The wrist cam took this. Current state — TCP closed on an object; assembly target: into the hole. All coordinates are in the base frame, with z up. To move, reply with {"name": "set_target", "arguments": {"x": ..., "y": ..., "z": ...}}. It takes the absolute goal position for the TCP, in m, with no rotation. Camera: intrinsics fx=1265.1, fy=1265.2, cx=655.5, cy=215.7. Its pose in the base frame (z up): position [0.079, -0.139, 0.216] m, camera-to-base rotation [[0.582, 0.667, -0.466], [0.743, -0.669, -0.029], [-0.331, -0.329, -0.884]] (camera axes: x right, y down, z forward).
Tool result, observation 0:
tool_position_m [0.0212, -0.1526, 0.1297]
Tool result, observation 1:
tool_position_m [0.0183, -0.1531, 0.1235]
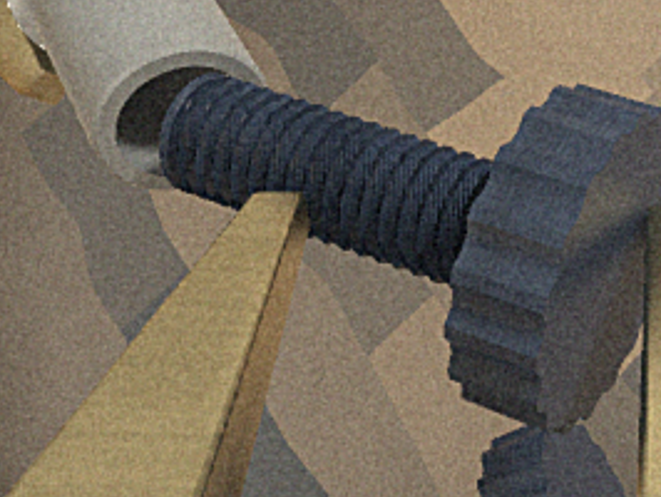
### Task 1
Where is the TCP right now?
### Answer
[0.0183, -0.1531, 0.1235]
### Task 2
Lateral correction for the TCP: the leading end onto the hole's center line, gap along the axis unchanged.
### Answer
{"name": "set_target", "arguments": {"x": 0.0184, "y": -0.1541, "z": 0.1229}}
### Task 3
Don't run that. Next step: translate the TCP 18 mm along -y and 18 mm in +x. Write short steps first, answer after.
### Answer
Now at [0.0183, -0.1531, 0.1235]
Move by [0.0180, -0.0180, 0.0000]
x: 0.0183 + 0.0180 = 0.0363
y: -0.1531 - 0.0180 = -0.1711
z: 0.1235 + 0.0000 = 0.1235
=> {"name": "set_target", "arguments": {"x": 0.0363, "y": -0.1711, "z": 0.1235}}
